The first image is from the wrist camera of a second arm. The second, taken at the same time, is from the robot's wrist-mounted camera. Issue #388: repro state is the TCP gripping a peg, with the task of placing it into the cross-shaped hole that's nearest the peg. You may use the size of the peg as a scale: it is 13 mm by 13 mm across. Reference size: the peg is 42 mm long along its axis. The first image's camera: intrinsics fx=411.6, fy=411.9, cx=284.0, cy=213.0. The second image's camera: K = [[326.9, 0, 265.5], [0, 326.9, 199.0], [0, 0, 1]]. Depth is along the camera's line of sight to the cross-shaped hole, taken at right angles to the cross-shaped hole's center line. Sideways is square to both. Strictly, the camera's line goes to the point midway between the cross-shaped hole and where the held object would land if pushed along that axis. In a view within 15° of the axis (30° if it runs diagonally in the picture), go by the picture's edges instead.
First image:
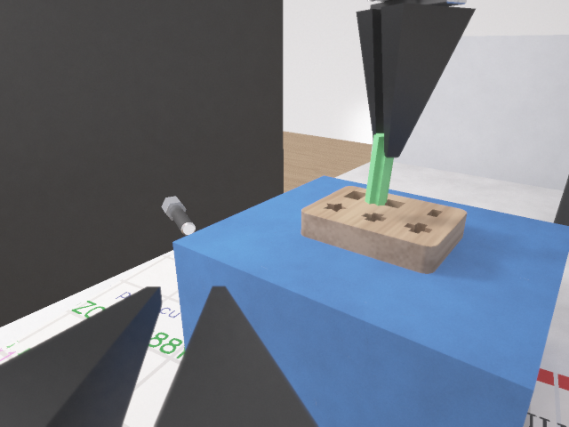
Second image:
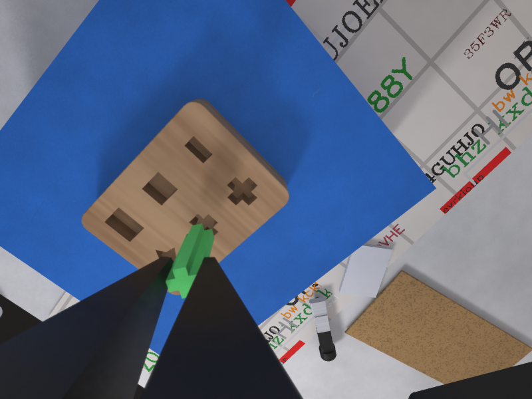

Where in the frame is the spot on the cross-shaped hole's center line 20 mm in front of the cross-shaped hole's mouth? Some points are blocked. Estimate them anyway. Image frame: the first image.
(376, 187)
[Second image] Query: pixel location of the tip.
(200, 236)
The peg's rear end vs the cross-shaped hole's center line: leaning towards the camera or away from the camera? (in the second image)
Towards
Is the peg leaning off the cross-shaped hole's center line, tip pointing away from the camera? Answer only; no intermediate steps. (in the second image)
Yes
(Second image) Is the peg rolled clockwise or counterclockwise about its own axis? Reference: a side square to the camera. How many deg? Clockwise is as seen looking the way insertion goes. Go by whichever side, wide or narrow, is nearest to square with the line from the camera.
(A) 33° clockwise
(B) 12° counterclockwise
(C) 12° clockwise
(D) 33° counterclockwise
D
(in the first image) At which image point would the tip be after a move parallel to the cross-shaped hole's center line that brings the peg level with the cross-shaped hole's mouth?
(374, 216)
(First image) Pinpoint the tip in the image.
(375, 201)
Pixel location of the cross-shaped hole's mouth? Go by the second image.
(203, 227)
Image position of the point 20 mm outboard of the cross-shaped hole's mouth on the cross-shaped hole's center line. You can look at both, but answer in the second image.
(197, 245)
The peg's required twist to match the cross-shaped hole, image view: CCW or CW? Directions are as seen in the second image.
CCW
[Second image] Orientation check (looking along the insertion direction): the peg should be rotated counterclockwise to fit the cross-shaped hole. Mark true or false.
True
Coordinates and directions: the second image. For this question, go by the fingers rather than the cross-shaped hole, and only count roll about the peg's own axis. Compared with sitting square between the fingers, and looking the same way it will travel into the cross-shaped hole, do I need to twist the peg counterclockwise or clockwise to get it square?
clockwise
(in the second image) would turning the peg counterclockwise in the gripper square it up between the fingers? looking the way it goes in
no
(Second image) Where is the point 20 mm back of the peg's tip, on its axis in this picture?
(193, 255)
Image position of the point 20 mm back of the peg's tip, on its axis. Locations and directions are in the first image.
(380, 171)
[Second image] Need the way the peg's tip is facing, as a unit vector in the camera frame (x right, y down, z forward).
[-0.04, -0.32, 0.95]
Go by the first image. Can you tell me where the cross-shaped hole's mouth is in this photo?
(374, 216)
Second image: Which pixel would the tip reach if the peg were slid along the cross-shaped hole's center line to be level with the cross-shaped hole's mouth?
(203, 226)
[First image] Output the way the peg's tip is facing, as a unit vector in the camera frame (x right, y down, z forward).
[-0.06, 0.92, 0.38]
